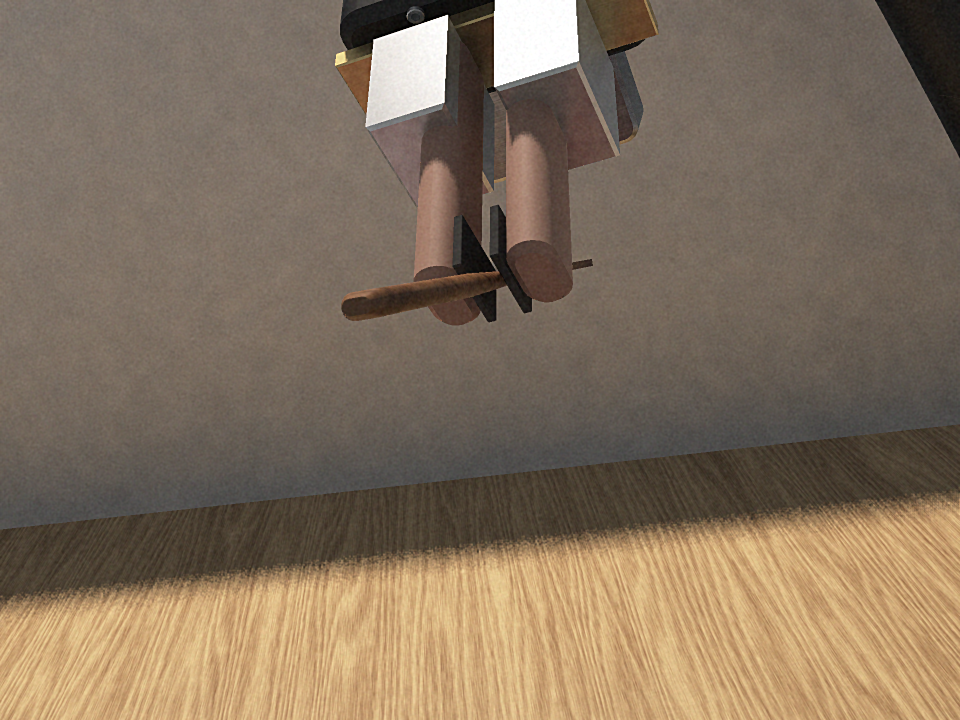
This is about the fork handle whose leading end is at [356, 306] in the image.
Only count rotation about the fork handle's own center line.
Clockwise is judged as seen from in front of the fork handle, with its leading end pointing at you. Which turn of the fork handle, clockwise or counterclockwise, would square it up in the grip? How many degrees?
5° counterclockwise

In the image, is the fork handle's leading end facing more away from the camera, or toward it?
toward
